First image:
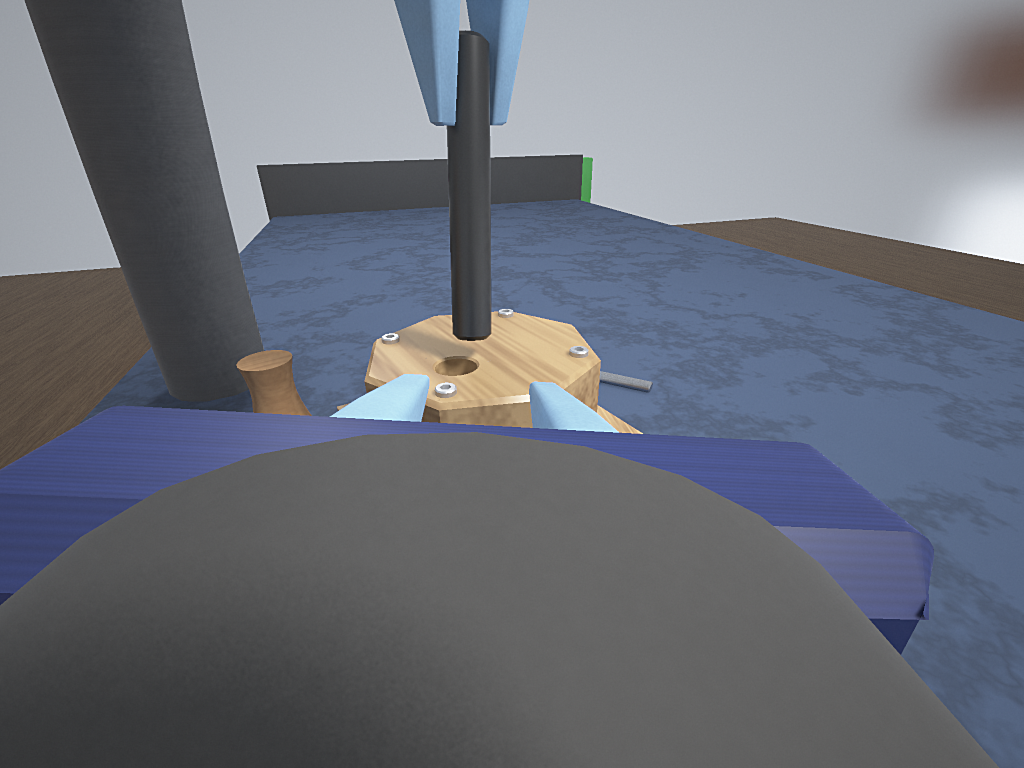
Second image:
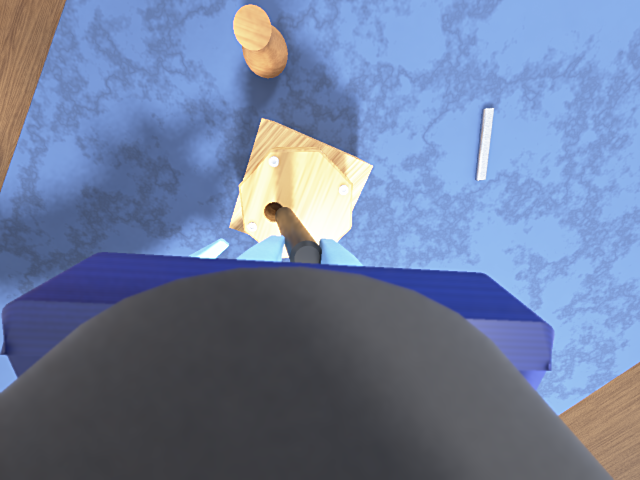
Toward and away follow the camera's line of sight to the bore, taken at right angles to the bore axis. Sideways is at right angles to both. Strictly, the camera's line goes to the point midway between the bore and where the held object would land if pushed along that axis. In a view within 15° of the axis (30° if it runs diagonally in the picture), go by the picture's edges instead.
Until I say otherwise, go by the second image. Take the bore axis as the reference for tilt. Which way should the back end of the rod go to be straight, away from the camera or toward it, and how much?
Away from the camera, 10 degrees.
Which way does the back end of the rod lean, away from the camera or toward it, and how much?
Toward the camera, 10 degrees.
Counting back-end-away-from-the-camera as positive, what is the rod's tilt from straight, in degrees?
-10 degrees
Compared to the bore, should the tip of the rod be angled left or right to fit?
Right.
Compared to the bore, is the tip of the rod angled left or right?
Left.
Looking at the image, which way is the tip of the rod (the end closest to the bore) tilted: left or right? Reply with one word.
left
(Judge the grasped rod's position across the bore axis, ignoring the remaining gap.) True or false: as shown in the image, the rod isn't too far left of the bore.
True
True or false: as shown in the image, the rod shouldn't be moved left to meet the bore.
False
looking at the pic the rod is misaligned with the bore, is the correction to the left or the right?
to the left
